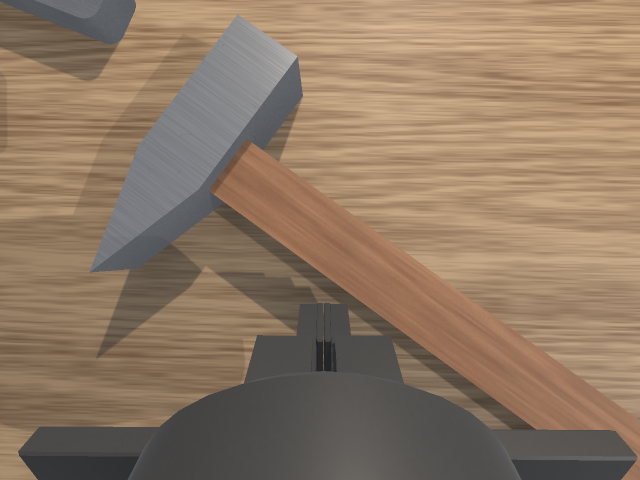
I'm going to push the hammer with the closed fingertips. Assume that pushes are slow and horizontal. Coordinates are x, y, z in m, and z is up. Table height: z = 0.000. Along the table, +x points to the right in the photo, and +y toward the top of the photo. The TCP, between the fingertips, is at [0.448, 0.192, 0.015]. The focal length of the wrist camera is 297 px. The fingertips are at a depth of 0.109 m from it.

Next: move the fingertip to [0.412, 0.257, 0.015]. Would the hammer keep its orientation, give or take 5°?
No.

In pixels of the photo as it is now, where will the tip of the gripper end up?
[227, 145]

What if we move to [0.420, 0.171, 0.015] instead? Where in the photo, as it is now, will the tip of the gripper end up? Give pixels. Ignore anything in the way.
[245, 377]

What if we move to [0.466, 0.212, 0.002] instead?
[367, 263]
